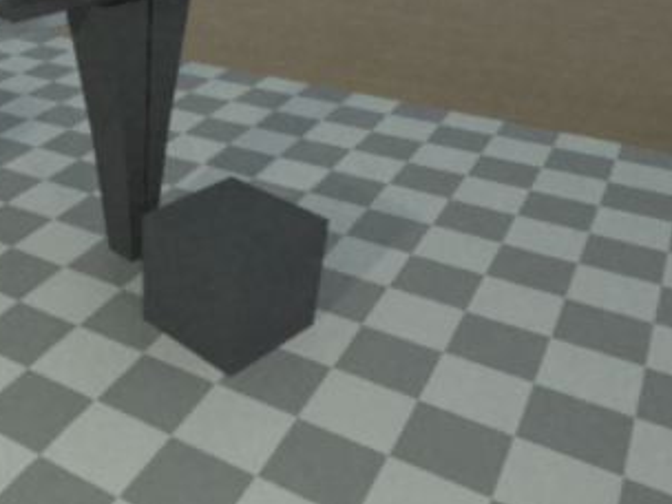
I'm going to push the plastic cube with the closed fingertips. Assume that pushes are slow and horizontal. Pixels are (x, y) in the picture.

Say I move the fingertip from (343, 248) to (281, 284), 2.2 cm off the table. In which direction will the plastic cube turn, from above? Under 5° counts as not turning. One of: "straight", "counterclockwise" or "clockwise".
clockwise
